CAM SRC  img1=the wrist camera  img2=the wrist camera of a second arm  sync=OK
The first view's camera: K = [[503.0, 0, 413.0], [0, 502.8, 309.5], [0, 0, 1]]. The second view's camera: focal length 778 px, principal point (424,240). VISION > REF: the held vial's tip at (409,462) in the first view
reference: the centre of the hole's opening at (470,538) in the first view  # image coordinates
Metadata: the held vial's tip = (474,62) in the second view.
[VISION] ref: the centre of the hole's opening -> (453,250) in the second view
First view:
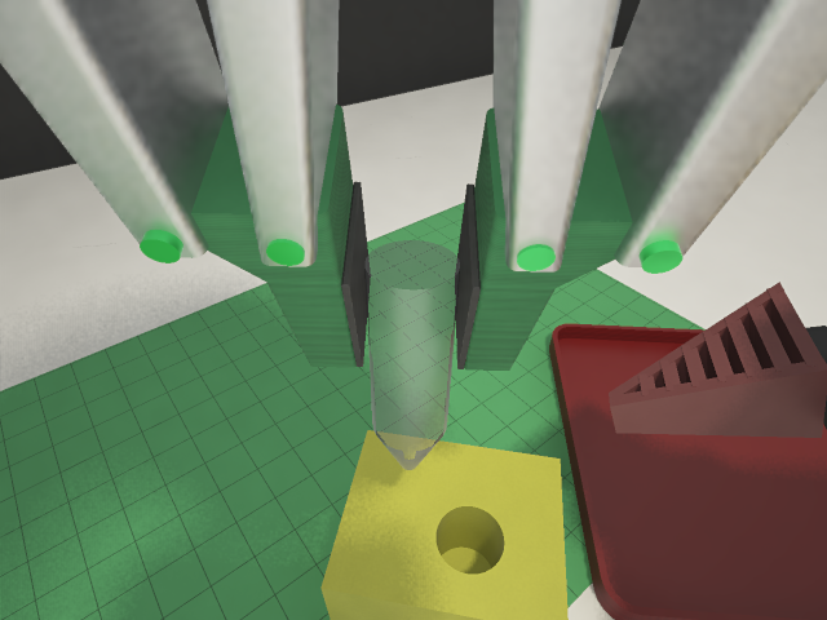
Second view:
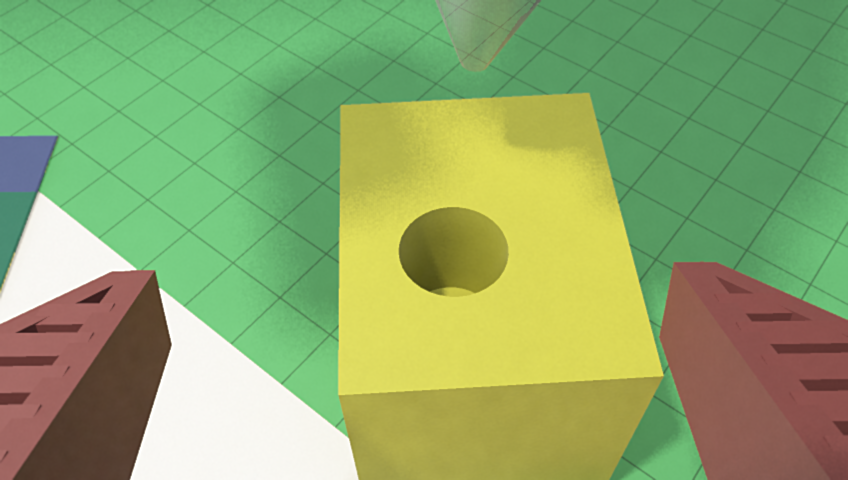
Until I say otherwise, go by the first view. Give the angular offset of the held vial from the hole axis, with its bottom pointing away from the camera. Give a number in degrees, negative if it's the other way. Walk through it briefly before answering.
Bottom at (409,462)
50 mm back along its center line: (411,301)
If it were straight, that would be at (407,314)
The difference has a component of 13.4 px farther from the camera
At about 3.43 px/mm, that's 13.4 / 3.43 = 3.9 mm
Its tail end leans asin(3.9 / 50) = 4° that way, so its bottom points closer to the camera
Answer: -4
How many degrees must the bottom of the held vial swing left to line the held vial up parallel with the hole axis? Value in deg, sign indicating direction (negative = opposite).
0
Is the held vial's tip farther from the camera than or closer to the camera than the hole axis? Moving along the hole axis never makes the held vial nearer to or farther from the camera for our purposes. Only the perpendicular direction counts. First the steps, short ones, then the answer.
The first view: bottom at (409,462), hole at (470,538)
The second view: bottom at (474,62), hole at (453,250)
Let g be the gap along the axis, d the offset away from the first view's camera, and s the offset to the right in the first view
s ≈ -17.4 mm
In the first view it looks 13.9 mm out along the axis: 0.43 g + 0.89 d + 0.12 s = 13.9
In the second view it looks 29.6 mm out along the axis: 0.58 g + 0.14 d - 0.8 s = 29.6
Solving: g = 25.7 mm, d = 5.5 mm
Answer: farther
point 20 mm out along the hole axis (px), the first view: (475,501)
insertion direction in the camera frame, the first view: [0.00, 0.76, 0.65]
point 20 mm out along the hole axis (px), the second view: (455,172)
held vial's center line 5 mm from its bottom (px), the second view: (478,36)
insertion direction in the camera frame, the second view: [0.01, 0.59, 0.81]
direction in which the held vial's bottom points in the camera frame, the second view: [-0.07, 0.59, 0.80]
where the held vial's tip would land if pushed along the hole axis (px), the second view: (468,170)
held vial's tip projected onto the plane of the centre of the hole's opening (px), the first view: (409,513)
